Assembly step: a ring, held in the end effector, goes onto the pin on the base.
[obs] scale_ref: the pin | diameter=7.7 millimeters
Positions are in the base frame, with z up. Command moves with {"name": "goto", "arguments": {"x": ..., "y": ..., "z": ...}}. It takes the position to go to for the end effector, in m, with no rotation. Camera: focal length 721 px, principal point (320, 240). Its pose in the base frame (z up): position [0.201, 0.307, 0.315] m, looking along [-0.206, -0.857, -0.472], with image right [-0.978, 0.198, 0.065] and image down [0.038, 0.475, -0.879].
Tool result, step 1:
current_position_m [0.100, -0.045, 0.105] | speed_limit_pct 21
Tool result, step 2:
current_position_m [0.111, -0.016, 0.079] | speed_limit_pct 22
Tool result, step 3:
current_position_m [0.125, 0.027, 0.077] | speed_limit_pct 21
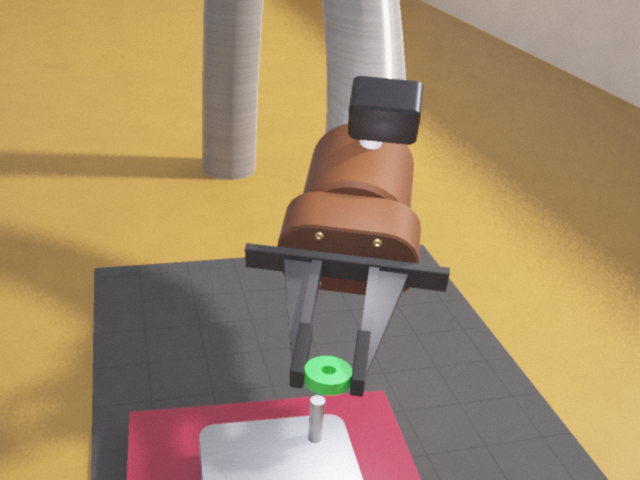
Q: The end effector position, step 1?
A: [0.100, -0.045, 0.105]

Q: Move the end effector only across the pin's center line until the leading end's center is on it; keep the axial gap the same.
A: {"name": "goto", "arguments": {"x": 0.130, "y": 0.028, "z": 0.077}}

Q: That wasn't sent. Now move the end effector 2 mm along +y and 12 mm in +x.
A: {"name": "goto", "arguments": {"x": 0.137, "y": 0.029, "z": 0.077}}
